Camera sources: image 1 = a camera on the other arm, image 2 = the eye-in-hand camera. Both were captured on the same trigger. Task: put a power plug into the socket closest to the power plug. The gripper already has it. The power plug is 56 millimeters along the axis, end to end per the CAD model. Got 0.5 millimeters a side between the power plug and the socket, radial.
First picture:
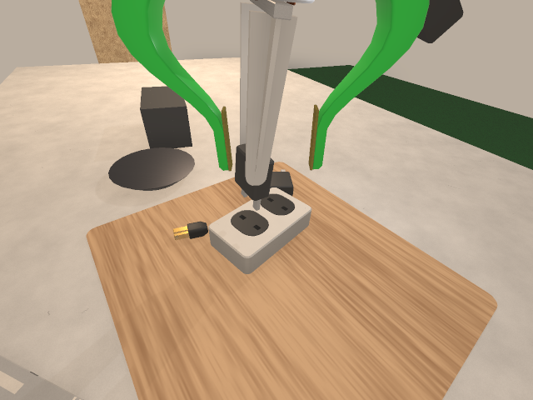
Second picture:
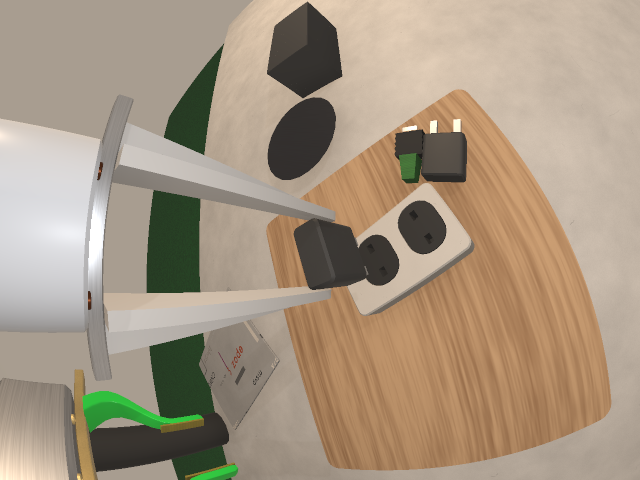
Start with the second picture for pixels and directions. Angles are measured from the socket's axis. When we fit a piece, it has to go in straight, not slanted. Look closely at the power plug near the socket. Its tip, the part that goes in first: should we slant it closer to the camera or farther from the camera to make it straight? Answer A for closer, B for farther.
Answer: A
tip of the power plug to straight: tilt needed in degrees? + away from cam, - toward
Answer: -3.9°
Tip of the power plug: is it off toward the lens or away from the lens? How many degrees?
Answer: Away from the lens, 3.9°
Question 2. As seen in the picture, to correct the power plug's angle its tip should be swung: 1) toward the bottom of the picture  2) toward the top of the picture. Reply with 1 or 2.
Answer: 1
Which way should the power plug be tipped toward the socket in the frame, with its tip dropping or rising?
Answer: dropping
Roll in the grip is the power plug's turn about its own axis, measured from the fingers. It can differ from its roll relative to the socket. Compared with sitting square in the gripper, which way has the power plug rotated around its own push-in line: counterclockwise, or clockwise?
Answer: It has rotated counterclockwise, by 24.6 degrees.
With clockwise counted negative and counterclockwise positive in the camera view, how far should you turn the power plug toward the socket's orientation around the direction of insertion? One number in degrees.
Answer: +11.7°
